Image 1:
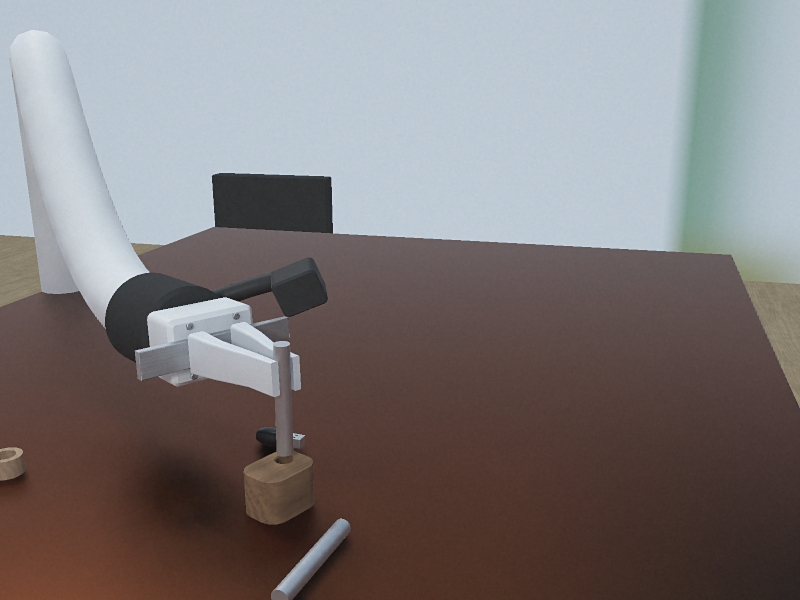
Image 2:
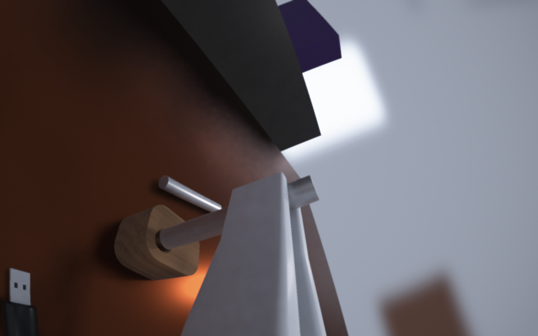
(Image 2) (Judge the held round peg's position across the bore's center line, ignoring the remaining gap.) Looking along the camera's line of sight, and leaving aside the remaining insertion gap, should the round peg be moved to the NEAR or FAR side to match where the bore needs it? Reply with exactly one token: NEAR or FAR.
FAR
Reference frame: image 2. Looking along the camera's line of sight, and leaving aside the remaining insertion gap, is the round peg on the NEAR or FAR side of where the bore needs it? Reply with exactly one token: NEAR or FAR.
NEAR
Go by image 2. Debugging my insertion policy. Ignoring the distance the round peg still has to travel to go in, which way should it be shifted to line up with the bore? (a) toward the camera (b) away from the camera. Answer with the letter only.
b
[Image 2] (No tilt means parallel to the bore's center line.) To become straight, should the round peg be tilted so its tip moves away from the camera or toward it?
It should be tilted so its tip moves away from the camera.
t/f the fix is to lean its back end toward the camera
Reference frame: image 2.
true
